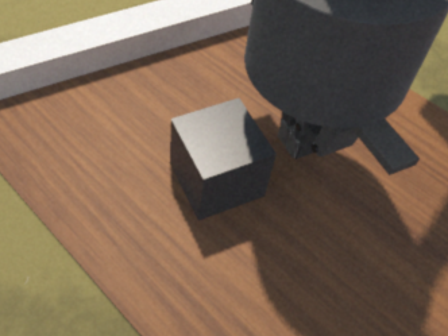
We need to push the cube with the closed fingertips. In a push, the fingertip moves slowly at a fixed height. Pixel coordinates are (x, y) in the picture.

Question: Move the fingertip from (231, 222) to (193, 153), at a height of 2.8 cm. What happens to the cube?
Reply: It slides, and turns clockwise by about 35° (seen from above).
